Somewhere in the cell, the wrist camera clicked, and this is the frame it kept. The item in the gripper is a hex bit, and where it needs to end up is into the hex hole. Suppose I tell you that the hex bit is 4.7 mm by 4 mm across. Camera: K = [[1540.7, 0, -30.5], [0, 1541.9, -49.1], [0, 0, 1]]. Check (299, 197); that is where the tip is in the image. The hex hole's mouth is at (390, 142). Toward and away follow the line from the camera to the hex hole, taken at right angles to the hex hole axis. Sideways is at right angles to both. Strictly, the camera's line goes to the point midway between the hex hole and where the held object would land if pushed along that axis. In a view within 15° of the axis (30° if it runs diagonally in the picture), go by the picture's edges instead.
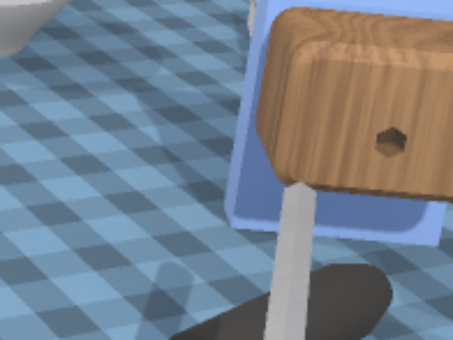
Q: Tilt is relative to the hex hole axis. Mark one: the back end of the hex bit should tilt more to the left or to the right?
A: right
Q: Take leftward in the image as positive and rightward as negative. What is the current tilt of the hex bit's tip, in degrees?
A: -10°
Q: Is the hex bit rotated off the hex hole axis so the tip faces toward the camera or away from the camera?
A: Away
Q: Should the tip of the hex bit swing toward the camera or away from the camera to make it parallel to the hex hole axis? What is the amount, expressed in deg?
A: 10° toward
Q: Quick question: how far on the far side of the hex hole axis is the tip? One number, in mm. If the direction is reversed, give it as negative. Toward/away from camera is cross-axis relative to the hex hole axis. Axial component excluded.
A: -15.6
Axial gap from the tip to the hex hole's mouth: 31.3 mm
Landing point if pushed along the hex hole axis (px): (256, 103)
